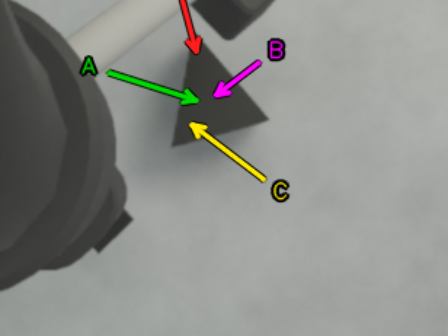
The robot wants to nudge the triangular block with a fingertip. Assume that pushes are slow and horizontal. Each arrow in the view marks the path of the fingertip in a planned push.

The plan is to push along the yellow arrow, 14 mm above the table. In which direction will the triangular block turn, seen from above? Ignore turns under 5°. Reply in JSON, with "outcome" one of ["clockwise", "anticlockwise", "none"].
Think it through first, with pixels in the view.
The push goes from [263, 179] to [192, 125].
In the view, it goes mostly left.
The center of mass is at [209, 102].
The push's line passes below the center of mass.
Pushing left, below the center of mass, turns it clockwise.
Answer: {"outcome": "clockwise"}
